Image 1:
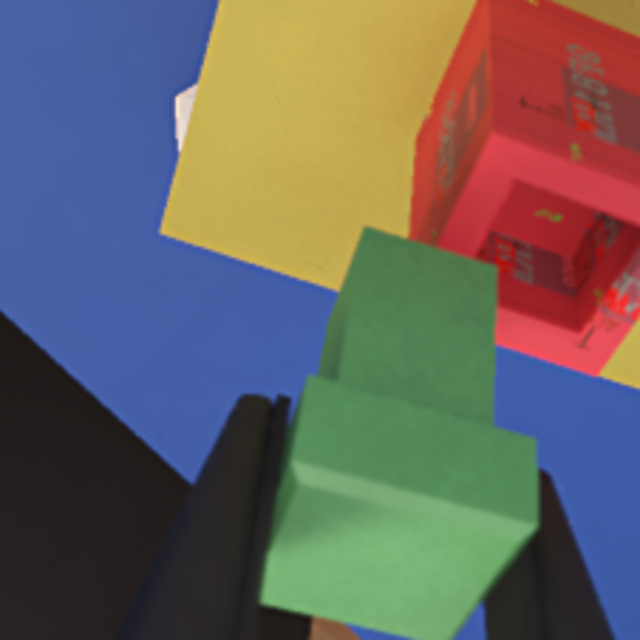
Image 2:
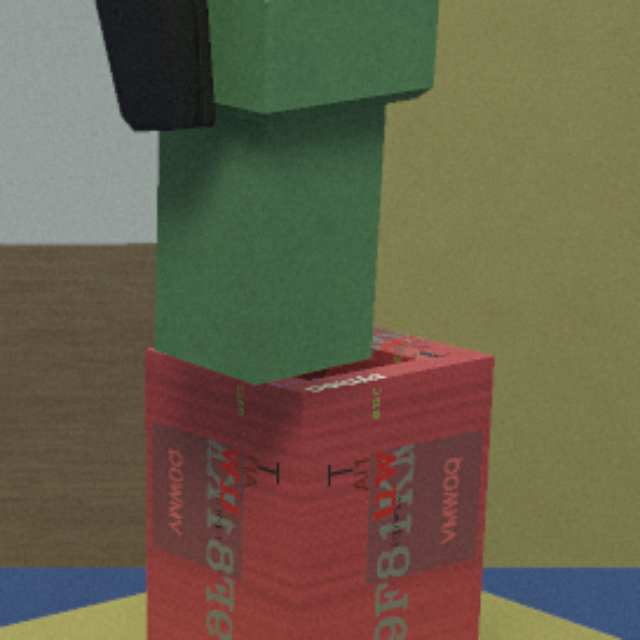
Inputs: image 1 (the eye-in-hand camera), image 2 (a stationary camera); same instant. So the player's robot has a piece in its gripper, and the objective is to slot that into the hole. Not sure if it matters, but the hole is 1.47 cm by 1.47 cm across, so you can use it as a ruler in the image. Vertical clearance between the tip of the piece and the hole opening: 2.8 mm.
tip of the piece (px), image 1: [409, 295]
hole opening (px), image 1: [550, 266]
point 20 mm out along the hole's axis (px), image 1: [563, 406]
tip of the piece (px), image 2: [262, 354]
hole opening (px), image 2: [318, 352]
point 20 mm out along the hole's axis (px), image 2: [323, 134]
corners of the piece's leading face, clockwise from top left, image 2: [154, 350], [268, 326], [371, 358], [256, 385]
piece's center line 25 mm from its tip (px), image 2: [273, 64]
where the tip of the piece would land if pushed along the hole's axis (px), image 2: [261, 385]
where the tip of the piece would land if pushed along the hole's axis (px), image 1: [410, 278]

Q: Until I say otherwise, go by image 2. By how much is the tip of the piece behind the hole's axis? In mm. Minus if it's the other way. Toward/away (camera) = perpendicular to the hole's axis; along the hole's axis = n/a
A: -13.4

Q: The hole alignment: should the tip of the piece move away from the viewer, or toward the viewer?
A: away

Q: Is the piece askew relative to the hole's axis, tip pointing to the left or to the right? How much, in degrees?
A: left, 1 degree

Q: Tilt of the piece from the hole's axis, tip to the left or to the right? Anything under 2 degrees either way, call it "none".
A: none

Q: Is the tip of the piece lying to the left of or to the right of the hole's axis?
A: left

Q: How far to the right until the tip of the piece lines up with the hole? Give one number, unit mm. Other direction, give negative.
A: 5.1

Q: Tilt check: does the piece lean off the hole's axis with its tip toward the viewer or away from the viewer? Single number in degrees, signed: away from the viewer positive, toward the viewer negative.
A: 3

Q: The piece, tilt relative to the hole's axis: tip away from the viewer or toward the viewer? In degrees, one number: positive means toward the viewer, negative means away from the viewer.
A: -3

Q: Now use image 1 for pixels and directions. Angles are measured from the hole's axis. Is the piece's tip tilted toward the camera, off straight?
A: Yes.
